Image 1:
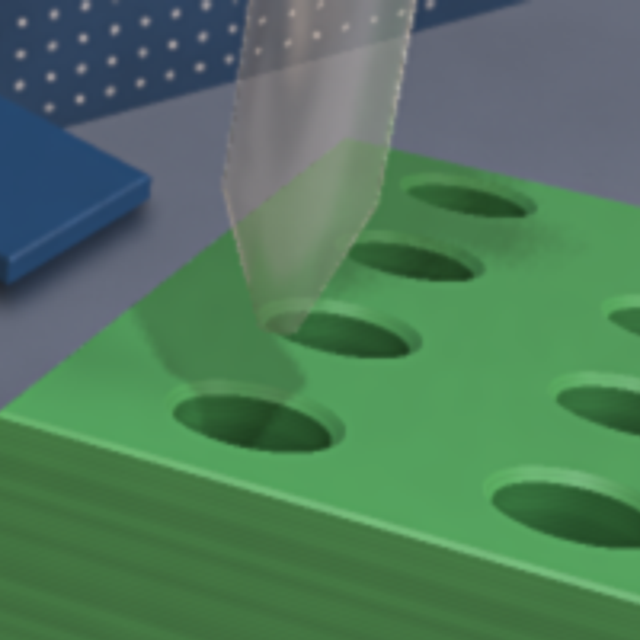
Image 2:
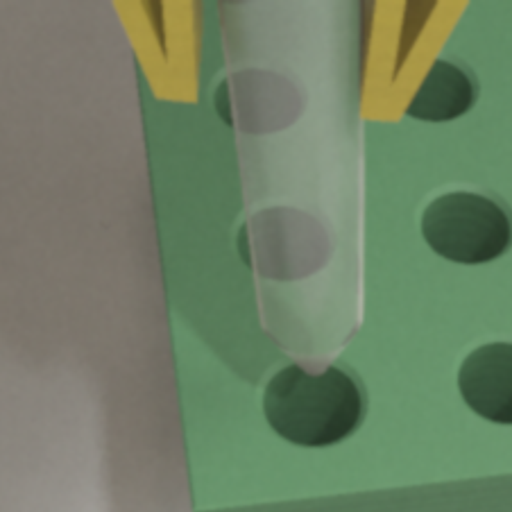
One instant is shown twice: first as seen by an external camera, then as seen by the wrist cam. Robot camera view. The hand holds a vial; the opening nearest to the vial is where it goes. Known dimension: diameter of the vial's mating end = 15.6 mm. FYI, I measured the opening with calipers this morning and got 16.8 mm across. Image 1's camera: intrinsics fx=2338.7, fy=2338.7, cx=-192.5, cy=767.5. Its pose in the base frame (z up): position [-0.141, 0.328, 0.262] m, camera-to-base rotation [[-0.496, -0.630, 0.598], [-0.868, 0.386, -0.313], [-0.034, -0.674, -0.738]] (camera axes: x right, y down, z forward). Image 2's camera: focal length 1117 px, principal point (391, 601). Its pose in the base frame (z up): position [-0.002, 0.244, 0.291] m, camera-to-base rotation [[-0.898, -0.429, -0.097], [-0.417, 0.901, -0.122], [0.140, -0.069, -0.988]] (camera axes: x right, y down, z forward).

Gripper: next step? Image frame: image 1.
Swing the vial's back end 3° right, pivoting on its tip. Then push it straight in.
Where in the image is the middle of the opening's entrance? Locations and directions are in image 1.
(254, 415)
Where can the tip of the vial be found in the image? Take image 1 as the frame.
(277, 328)
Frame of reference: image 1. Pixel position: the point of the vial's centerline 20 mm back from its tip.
(309, 133)
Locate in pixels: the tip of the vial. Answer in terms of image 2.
(314, 365)
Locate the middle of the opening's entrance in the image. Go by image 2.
(312, 399)
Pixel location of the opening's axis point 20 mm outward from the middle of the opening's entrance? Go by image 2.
(314, 328)
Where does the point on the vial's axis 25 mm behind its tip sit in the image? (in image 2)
(308, 263)
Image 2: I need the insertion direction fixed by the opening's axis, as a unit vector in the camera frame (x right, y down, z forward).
[-0.09, 0.38, 0.92]
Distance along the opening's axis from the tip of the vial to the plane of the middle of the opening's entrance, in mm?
10 mm
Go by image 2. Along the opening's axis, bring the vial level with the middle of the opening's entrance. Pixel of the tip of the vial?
(313, 398)
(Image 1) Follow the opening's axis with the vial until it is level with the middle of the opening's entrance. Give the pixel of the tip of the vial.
(257, 415)
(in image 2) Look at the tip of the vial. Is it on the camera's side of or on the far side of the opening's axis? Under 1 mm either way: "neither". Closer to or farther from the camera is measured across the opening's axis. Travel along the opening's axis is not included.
neither
